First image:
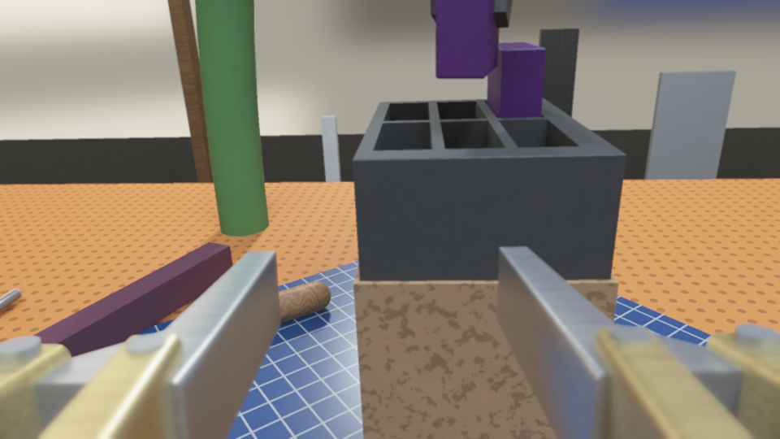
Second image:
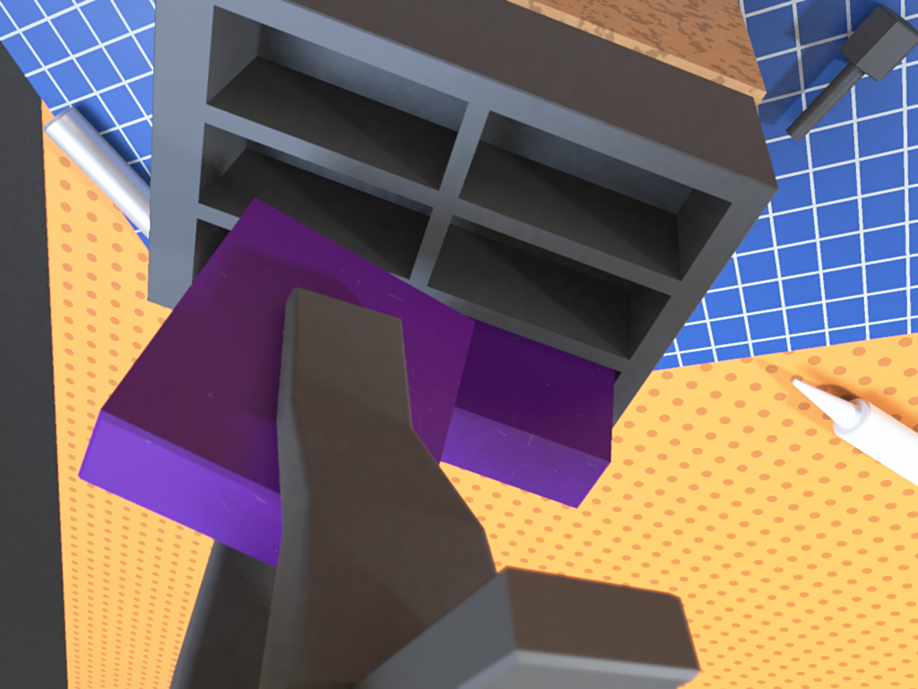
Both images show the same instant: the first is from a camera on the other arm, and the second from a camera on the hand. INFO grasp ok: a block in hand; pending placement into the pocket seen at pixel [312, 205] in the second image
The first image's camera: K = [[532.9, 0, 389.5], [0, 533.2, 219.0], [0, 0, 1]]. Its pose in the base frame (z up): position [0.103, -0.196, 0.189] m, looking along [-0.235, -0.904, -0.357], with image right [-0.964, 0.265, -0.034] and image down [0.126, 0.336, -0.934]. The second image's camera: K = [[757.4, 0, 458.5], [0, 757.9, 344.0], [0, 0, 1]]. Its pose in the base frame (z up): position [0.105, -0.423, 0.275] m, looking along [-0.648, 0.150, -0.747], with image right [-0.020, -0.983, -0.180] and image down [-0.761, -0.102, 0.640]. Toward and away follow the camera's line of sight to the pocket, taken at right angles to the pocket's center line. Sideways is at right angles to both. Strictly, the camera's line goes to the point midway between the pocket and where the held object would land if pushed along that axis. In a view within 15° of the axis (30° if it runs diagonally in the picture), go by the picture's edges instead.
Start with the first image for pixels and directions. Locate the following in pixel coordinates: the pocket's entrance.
(469, 133)
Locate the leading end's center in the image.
(469, 72)
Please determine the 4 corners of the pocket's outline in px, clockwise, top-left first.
(440, 121), (488, 120), (505, 148), (444, 149)
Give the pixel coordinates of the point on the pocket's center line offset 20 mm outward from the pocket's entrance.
(470, 74)
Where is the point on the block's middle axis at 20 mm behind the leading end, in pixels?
(470, 13)
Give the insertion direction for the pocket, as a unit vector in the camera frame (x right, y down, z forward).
[0.03, 0.93, 0.36]
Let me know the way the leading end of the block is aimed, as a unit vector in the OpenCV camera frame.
[0.02, 0.94, 0.35]
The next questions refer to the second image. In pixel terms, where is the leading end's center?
(351, 289)
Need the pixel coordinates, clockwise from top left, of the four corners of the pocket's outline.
(204, 122), (433, 207), (409, 279), (198, 202)
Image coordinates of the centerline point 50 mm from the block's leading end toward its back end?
(248, 511)
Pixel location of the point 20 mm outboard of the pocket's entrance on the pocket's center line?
(276, 261)
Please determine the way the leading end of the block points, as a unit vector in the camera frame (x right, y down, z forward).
[0.17, -0.65, 0.74]
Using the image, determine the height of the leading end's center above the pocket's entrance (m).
0.0192 m
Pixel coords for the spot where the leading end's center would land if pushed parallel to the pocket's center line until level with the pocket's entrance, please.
(378, 233)
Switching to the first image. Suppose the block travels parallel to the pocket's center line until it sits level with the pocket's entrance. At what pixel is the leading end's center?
(468, 125)
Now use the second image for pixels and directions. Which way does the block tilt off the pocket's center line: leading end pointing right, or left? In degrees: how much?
Left, 1°
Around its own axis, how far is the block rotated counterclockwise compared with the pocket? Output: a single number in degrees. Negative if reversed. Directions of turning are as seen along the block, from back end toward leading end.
-13
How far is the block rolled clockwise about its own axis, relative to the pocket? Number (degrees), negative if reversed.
13
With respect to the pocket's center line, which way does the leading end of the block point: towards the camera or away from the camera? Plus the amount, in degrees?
0°
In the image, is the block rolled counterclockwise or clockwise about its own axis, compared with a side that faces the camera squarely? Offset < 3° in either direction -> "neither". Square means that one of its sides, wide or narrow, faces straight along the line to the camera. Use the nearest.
Clockwise
